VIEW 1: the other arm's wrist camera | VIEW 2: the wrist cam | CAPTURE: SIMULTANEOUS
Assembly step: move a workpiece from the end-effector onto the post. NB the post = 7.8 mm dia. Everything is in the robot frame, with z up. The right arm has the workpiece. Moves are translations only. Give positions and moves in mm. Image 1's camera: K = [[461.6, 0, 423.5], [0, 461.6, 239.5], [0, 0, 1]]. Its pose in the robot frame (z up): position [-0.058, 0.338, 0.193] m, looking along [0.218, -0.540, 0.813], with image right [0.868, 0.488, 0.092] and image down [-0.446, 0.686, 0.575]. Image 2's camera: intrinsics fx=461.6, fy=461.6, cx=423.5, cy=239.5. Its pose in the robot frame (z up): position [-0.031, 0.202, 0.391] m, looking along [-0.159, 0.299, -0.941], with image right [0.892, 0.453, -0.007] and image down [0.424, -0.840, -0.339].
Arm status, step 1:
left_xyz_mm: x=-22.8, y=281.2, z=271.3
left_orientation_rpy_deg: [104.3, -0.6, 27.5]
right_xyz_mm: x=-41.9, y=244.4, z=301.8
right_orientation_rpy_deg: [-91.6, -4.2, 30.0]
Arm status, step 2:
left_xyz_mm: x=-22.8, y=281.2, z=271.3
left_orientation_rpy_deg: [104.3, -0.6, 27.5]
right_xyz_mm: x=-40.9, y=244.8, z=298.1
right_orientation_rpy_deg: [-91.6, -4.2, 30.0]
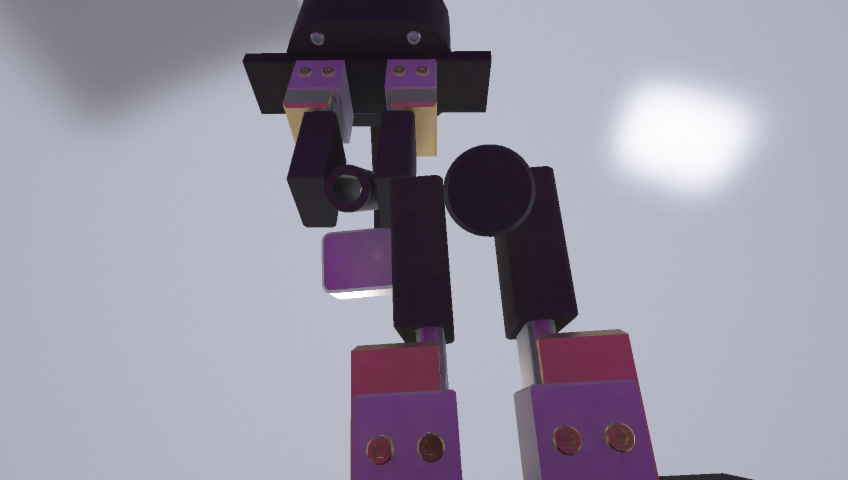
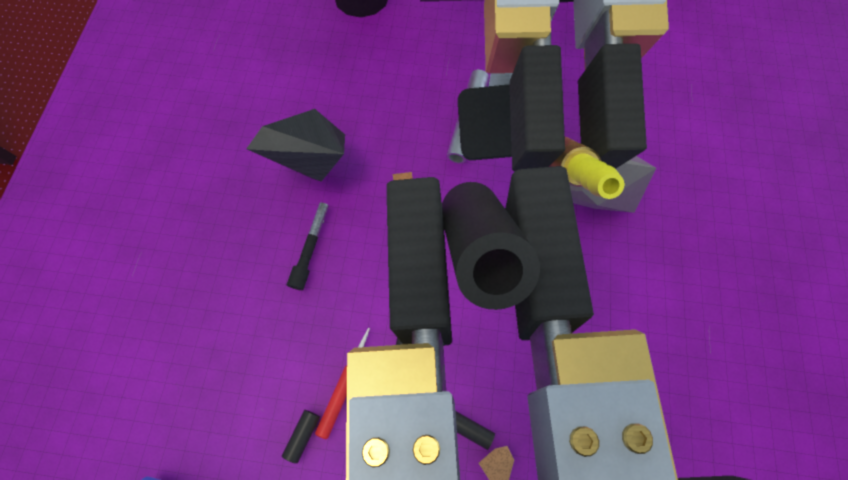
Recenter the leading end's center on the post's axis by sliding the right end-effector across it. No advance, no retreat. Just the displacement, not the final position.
x=27.4, y=18.5, z=3.6
